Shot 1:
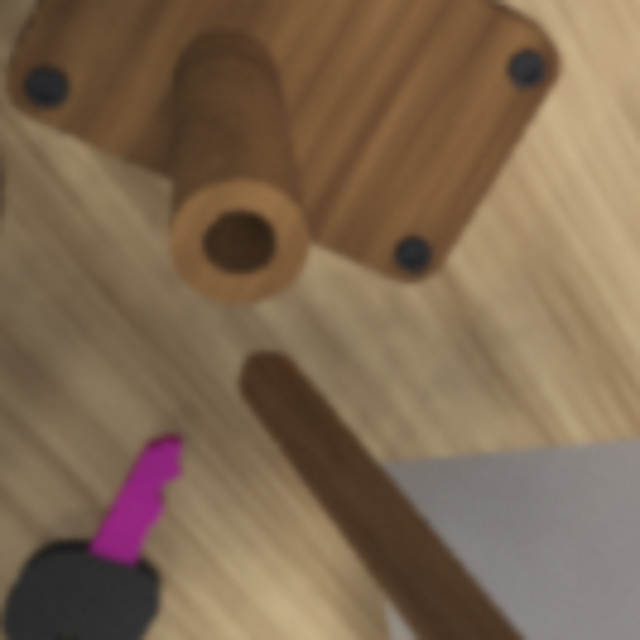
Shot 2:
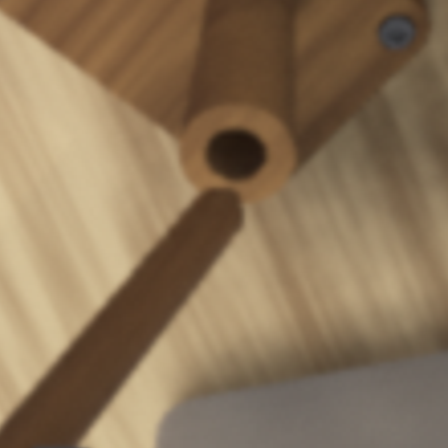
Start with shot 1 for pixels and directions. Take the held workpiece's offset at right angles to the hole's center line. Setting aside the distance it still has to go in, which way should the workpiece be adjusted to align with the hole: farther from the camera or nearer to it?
Nearer
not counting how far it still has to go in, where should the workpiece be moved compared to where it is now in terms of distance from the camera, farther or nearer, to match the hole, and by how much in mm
nearer, 4 mm
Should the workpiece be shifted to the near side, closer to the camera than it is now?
Yes
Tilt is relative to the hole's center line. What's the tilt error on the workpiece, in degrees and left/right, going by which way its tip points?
17.3° left
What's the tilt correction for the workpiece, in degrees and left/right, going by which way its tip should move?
17.3° right
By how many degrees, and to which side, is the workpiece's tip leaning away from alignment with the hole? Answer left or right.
17.3 degrees, left
